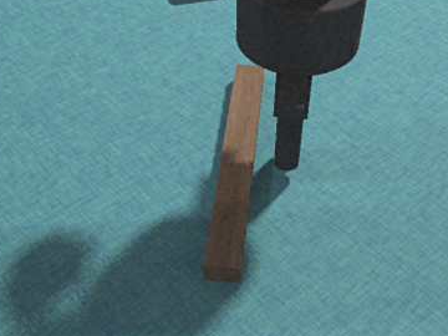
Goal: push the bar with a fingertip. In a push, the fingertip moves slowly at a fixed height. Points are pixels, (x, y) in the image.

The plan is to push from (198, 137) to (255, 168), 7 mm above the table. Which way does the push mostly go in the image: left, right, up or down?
right

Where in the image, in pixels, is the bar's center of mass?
(238, 158)

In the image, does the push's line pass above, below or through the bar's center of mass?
Through it

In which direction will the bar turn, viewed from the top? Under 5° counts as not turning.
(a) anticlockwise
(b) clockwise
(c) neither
c
